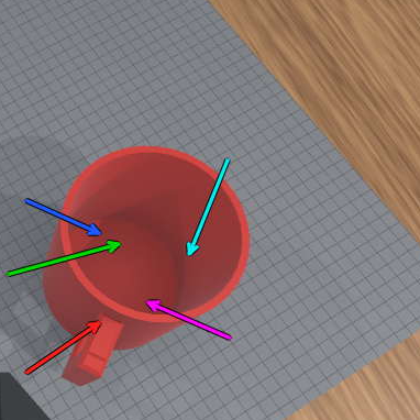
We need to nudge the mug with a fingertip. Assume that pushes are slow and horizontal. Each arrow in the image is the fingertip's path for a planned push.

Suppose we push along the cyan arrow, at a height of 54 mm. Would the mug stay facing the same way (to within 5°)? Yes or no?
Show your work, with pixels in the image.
The push goes from (227, 160) to (189, 253).
In the image, it goes mostly down.
The center of mass is at (122, 271). Projected to the push's height, it's at (129, 264).
The push's line passes right of the center of mass.
Pushing down, right of the center of mass, turns it clockwise.
Answer: No
